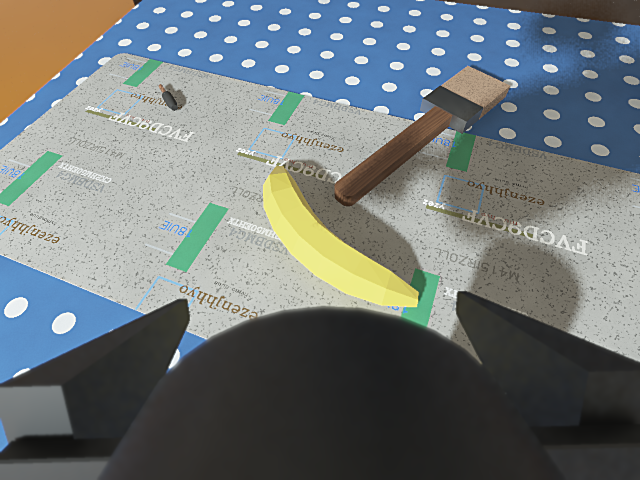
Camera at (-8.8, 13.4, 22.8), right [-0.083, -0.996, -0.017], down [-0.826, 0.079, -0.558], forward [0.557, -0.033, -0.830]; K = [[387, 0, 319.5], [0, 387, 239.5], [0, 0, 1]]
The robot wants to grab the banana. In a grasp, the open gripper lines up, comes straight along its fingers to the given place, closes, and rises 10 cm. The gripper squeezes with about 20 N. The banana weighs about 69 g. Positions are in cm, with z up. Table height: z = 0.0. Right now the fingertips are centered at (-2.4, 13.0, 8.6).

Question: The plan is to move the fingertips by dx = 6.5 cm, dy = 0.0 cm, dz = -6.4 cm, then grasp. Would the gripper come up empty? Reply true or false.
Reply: true

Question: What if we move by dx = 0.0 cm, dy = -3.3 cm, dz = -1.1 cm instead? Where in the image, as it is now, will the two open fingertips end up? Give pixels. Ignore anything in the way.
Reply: (274, 312) and (525, 305)

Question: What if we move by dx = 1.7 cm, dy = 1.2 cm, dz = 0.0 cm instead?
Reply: (164, 274) and (417, 267)

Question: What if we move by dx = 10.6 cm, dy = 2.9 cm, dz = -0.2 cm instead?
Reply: (157, 137) and (349, 131)

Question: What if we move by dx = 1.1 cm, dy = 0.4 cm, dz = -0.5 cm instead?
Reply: (184, 289) and (435, 282)
